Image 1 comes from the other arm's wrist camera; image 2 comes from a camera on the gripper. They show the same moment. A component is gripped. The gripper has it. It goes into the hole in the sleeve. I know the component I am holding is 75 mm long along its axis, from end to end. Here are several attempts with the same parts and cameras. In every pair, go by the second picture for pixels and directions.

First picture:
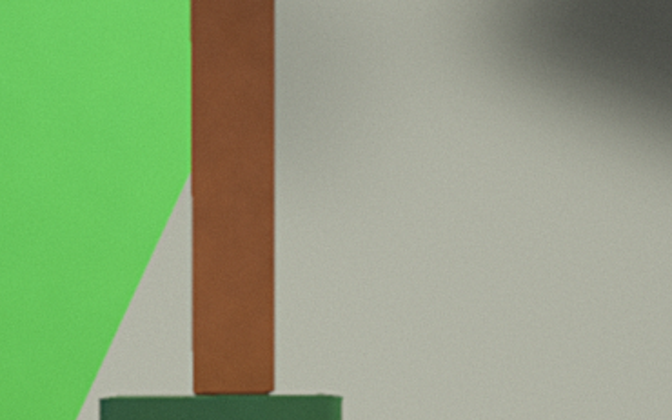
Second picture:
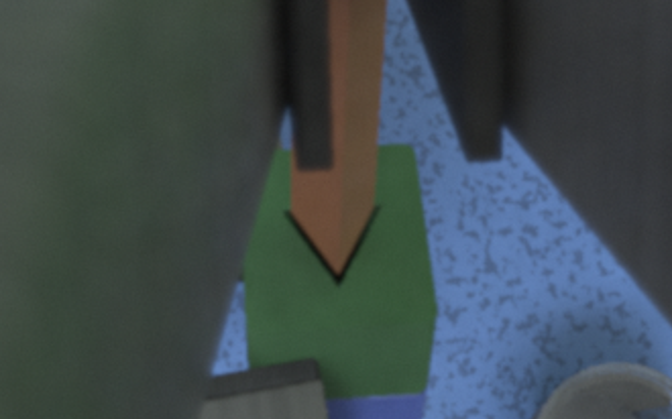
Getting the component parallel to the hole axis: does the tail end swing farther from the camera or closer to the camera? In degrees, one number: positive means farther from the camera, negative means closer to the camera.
0

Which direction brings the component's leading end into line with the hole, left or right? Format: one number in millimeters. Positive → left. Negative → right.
0.0

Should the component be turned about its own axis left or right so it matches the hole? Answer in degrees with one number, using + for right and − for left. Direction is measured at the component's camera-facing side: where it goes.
0

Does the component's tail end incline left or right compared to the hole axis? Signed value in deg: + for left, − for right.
0

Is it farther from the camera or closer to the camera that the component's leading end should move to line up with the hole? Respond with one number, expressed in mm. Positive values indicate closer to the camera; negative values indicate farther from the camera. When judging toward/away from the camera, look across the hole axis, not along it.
0.0
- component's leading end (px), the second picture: [334, 231]
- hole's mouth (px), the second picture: [334, 232]

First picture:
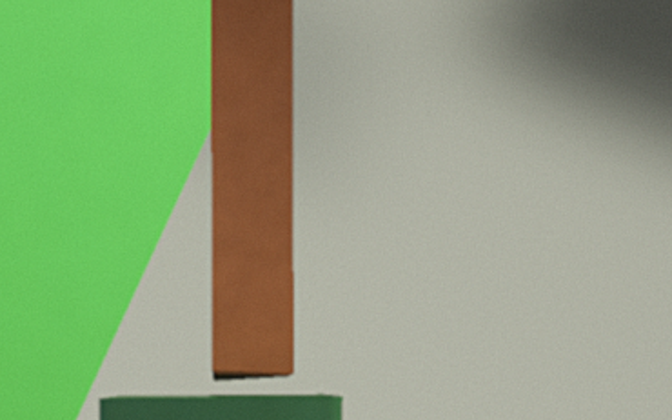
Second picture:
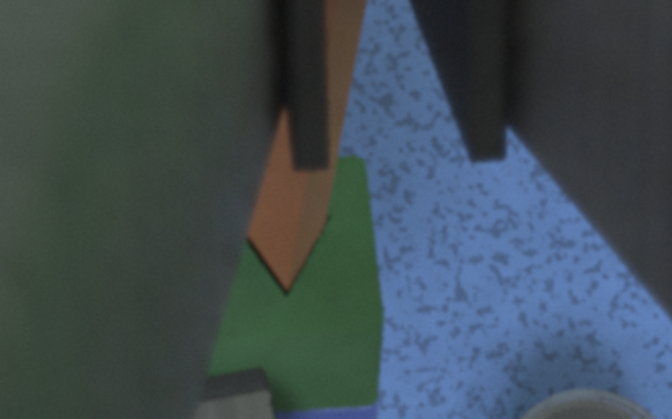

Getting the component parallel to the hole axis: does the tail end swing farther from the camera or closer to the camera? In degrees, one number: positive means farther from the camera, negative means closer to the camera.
0

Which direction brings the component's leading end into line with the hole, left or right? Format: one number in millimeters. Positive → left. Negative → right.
0.1

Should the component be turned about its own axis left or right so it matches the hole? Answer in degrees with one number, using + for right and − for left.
0

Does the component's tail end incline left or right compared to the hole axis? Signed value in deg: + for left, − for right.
-6

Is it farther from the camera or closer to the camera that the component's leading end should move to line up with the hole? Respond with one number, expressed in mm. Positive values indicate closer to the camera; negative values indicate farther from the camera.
-1.8
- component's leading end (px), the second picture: [284, 248]
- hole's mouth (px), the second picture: [283, 242]

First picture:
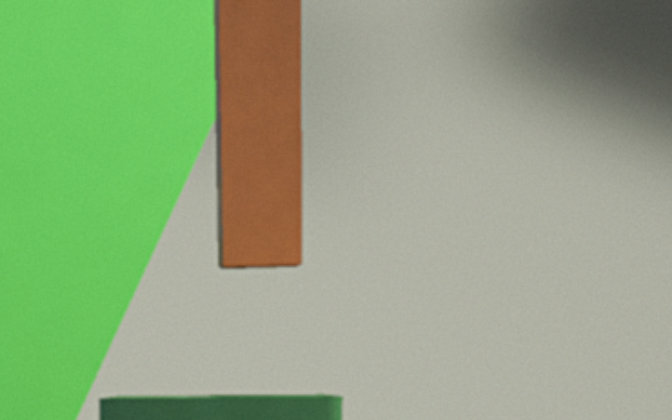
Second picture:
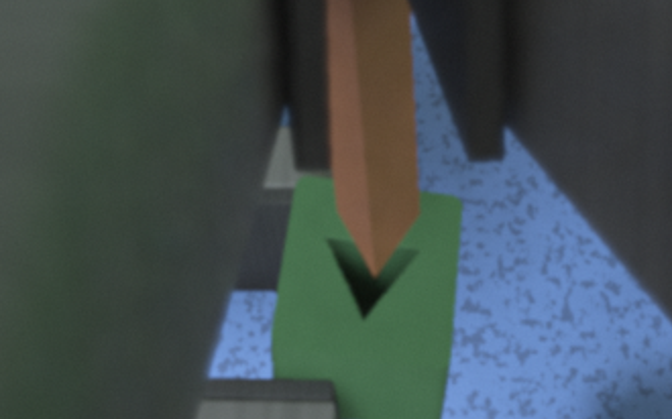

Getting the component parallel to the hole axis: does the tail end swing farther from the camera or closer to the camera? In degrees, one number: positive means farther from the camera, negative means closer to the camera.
-1

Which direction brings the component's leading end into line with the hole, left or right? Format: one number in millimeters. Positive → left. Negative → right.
0.6

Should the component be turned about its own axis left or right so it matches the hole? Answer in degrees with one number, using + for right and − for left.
-3

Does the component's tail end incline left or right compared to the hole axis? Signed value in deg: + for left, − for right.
5

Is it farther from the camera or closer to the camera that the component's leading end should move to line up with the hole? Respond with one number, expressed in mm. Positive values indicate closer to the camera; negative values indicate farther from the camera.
-2.6
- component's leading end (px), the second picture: [377, 235]
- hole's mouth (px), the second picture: [369, 267]

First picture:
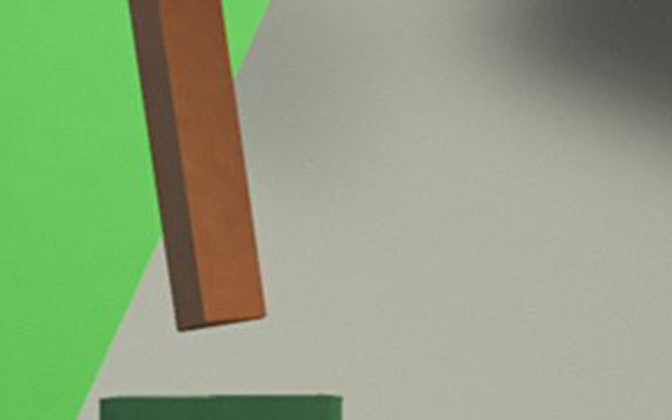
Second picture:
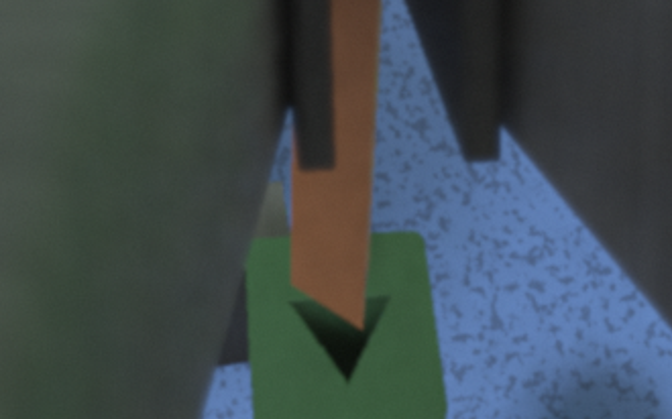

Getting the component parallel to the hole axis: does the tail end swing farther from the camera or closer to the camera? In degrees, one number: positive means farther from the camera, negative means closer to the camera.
-8

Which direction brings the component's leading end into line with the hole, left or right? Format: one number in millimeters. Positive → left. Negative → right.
-0.4

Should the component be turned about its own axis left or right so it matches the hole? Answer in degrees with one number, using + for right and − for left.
-19

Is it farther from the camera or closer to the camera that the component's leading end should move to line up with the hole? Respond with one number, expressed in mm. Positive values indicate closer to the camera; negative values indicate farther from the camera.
0.3
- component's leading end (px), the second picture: [340, 291]
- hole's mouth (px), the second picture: [342, 325]

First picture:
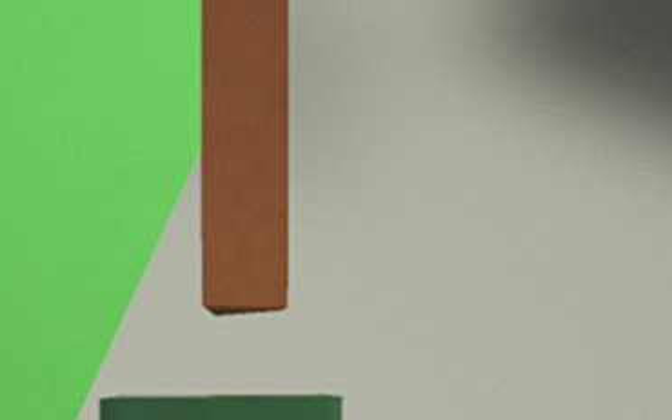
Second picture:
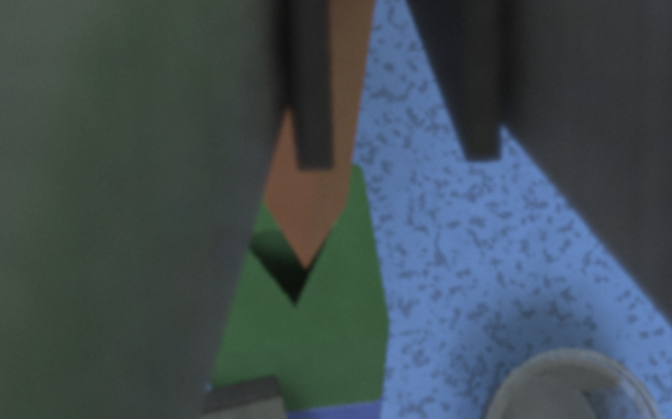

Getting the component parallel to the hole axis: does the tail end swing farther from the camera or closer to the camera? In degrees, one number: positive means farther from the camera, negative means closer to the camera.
0

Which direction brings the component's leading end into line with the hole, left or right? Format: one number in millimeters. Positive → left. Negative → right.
1.8

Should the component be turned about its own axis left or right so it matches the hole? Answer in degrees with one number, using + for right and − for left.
7

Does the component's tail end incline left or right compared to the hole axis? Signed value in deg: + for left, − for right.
-3

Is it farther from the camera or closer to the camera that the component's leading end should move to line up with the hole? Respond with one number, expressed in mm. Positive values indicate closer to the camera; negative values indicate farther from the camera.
-1.1
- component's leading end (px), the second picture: [305, 225]
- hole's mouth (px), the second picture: [288, 253]

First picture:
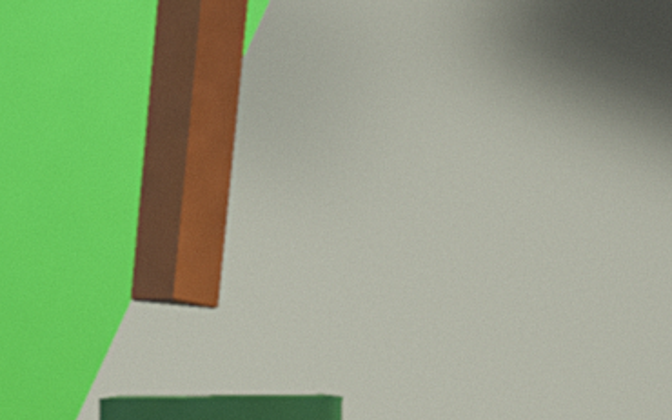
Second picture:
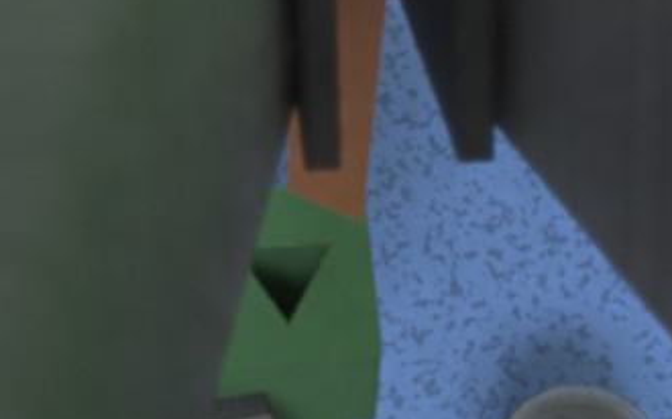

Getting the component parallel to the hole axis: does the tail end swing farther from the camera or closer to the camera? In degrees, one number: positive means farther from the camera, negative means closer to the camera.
6

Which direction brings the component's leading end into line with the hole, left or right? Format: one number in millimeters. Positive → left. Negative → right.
5.3

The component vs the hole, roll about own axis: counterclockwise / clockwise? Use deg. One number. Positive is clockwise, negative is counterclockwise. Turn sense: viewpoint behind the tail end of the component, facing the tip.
-31

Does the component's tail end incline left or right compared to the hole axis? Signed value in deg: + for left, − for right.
-1

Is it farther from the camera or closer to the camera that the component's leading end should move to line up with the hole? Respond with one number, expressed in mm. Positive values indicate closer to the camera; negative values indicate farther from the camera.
5.0
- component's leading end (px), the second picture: [334, 188]
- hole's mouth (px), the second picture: [285, 270]
